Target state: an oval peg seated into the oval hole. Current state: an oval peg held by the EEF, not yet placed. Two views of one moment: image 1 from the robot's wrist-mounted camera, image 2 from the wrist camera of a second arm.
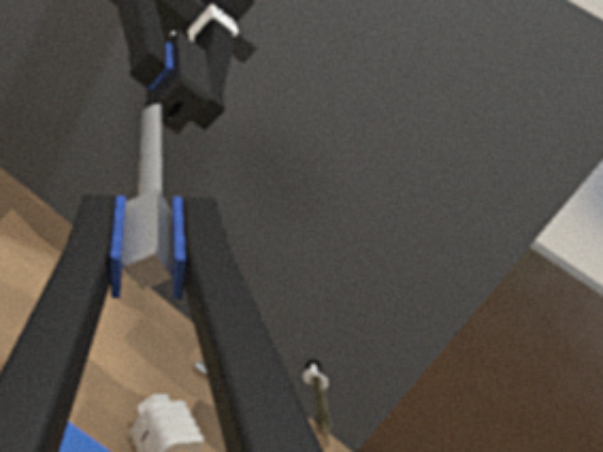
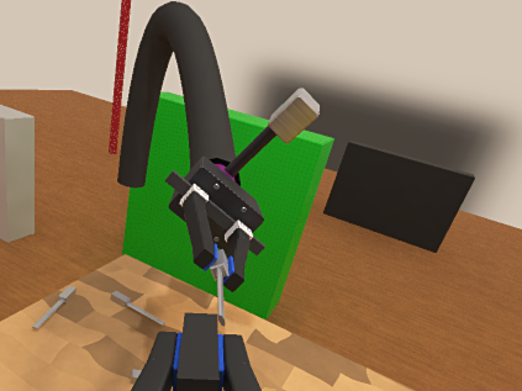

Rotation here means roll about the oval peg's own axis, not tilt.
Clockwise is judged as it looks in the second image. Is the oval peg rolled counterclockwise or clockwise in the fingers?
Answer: clockwise
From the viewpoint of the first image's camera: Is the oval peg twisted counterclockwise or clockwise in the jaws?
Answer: counterclockwise
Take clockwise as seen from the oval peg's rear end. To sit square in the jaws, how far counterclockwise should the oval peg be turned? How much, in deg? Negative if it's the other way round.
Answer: -28.8
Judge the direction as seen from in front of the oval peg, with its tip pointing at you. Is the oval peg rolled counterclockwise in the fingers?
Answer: no
